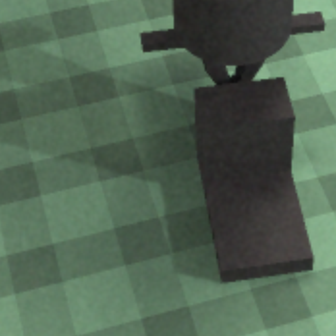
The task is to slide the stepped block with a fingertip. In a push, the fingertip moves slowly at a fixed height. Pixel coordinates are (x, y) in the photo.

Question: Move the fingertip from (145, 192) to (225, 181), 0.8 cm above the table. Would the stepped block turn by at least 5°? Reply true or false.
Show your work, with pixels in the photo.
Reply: In the photo, it goes mostly right.
The center of mass is at (247, 162). Projected to the push's height, it's at (247, 178).
The push's line passes through the center of mass.
Pushing right, through the center of mass, slides it with almost no turn.
Answer: false
